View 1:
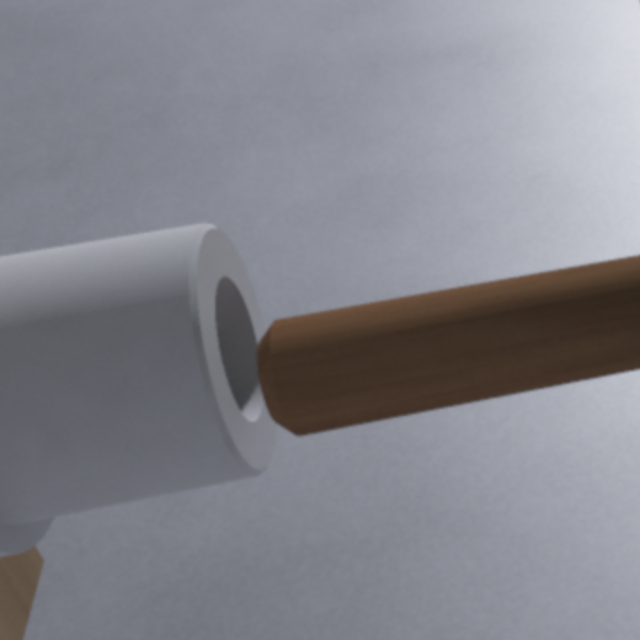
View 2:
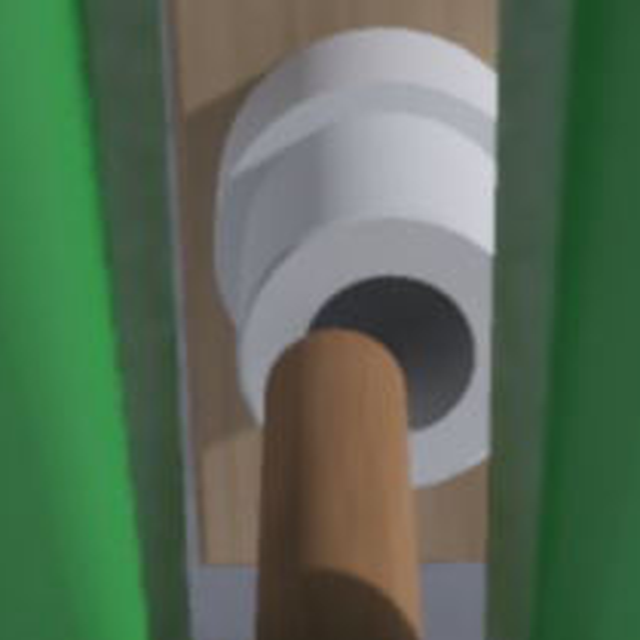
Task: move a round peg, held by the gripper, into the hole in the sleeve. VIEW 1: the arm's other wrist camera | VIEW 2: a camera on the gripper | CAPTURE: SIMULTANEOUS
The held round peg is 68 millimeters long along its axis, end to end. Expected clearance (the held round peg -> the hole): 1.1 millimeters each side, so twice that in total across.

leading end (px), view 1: [270, 381]
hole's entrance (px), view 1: [239, 348]
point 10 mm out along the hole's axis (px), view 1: [381, 323]
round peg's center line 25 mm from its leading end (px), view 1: [617, 316]
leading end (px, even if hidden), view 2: [334, 386]
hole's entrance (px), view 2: [388, 358]
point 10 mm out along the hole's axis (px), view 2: [393, 433]
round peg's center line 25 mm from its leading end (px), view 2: [337, 600]
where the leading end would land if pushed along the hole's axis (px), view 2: [334, 371]
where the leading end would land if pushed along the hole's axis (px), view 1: [239, 387]
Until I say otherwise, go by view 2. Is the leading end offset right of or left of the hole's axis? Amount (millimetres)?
left, 3.4 mm
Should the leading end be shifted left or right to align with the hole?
right
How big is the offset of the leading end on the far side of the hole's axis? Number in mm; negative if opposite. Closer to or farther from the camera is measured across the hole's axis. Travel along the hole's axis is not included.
+0.7
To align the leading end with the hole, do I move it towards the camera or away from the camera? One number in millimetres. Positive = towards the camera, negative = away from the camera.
+0.7
